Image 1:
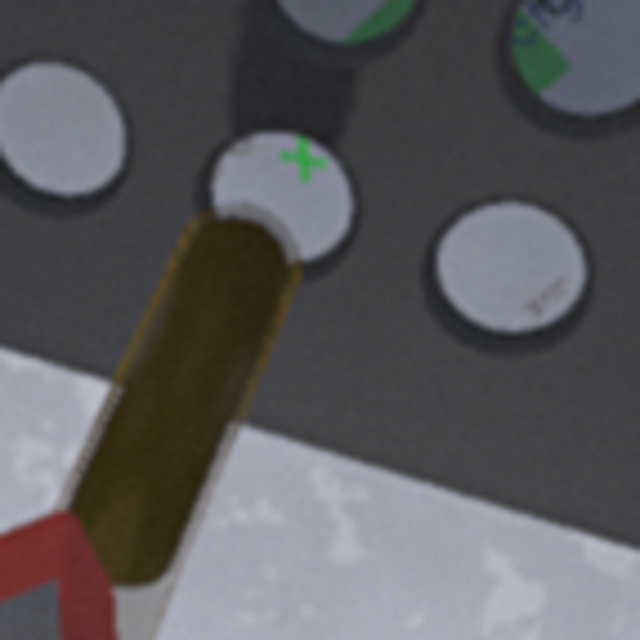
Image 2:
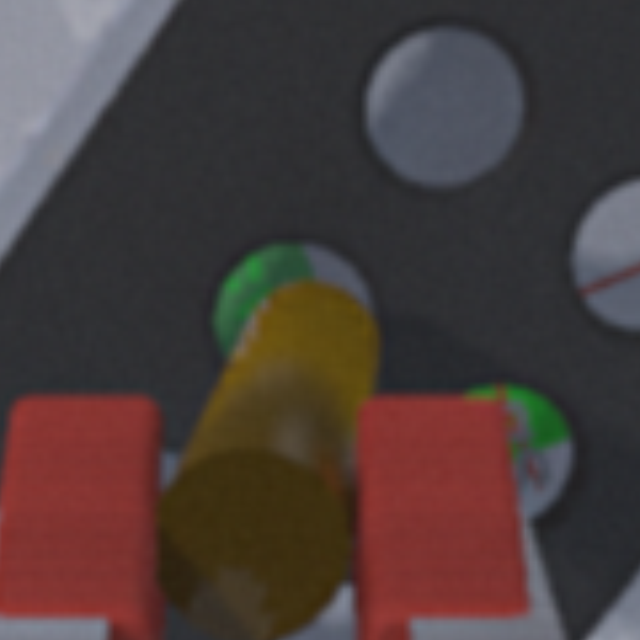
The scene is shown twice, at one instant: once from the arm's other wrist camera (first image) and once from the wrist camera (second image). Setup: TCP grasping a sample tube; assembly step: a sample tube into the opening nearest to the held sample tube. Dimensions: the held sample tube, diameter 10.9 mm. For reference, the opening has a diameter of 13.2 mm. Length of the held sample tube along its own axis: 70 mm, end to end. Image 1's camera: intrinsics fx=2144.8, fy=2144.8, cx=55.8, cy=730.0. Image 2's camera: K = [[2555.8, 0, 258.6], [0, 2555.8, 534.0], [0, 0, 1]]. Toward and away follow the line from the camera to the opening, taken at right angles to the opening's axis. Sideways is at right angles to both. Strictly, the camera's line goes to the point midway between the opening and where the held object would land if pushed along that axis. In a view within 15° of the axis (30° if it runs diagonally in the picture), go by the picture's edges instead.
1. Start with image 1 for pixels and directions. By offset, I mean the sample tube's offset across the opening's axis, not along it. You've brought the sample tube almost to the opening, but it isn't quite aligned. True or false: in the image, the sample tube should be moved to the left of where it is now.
False
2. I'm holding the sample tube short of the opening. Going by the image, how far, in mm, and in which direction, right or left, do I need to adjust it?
1 mm, right
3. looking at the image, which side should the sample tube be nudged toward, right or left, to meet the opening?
right
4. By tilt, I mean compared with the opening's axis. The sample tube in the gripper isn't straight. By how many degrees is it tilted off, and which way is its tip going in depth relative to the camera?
8°, tip toward the camera
